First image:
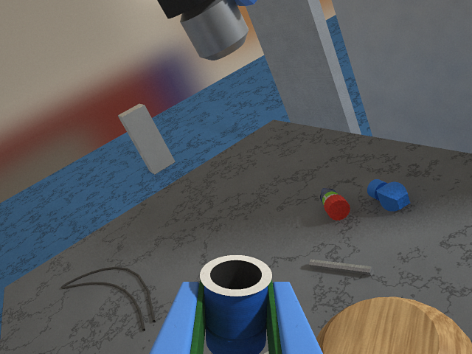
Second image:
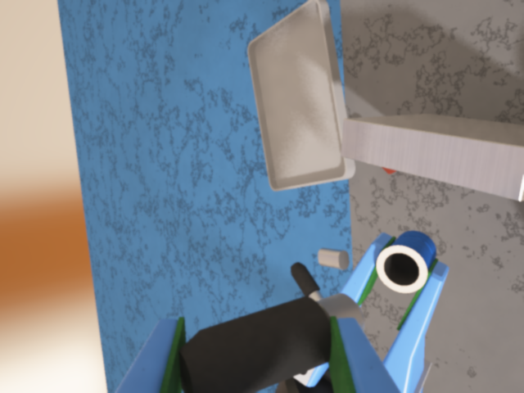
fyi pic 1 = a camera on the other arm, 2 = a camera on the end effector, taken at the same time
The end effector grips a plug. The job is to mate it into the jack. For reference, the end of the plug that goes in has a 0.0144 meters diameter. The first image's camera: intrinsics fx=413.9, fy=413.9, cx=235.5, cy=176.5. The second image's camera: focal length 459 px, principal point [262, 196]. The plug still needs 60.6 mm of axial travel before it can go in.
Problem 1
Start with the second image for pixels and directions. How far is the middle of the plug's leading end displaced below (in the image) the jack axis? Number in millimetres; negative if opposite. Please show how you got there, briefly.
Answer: Tip at [353, 315], jack at [401, 269]
Gap along the axis ≈ 60.6 mm
Pushed straight in, it lands at [407, 244]
Its miss has a component of 25.6 px up in the image
Scale that way ≈ 2.27 px/mm
Offset = 25.6 / 2.27 = 11.3 mm
So: -11.3
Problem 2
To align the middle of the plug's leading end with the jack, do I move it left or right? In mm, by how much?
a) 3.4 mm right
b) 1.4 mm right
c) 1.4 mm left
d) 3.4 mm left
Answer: c
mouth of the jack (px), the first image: [236, 274]
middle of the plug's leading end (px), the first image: [227, 50]
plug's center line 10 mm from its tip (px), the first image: [208, 14]
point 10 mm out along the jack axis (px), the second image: [394, 279]
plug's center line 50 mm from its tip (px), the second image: [192, 373]
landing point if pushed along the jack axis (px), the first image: [229, 253]
